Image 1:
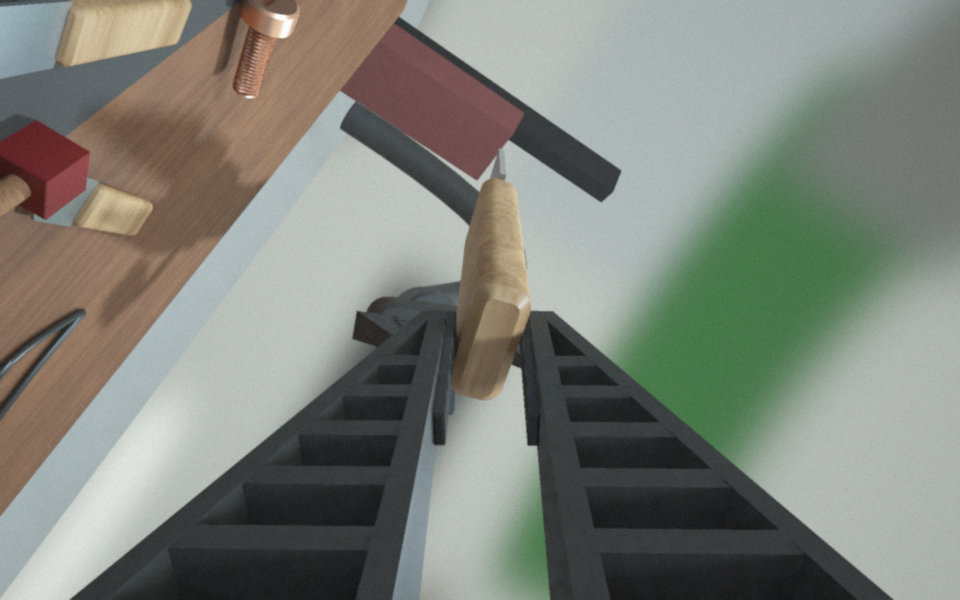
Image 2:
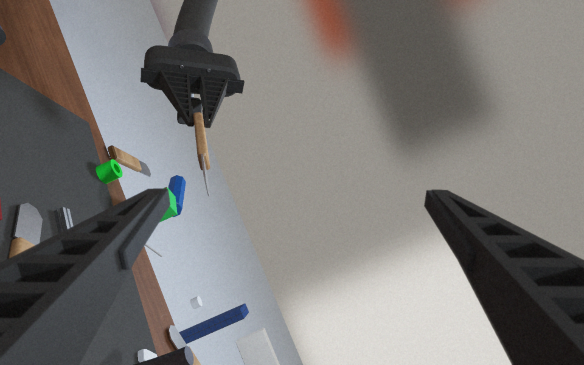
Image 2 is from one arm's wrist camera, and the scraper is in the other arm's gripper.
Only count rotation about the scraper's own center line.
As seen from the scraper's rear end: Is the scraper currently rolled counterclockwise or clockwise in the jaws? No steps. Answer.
clockwise
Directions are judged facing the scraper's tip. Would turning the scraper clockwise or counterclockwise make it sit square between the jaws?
clockwise
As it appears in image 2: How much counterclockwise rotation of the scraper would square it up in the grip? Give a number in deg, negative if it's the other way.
-16
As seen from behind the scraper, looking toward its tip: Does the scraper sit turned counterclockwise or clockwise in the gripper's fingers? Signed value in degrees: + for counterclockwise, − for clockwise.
-16
